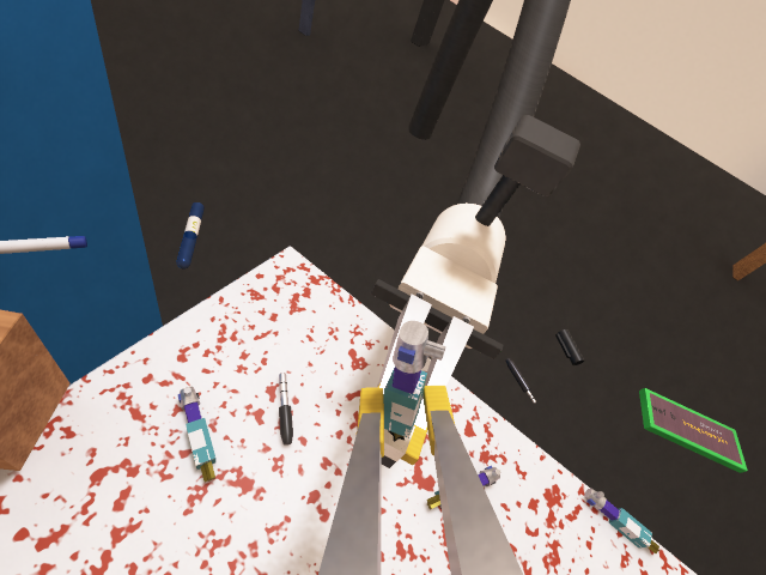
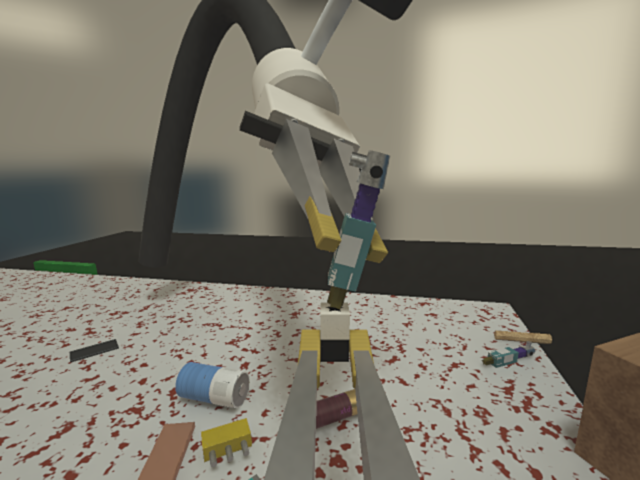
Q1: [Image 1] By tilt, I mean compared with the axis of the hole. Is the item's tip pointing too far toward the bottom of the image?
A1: Yes

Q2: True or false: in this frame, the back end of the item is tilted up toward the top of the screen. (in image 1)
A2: True

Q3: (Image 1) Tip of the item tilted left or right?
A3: Right

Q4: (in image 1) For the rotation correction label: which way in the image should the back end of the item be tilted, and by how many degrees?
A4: Right, 13.7°

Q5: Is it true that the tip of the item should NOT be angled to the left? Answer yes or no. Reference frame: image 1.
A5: no
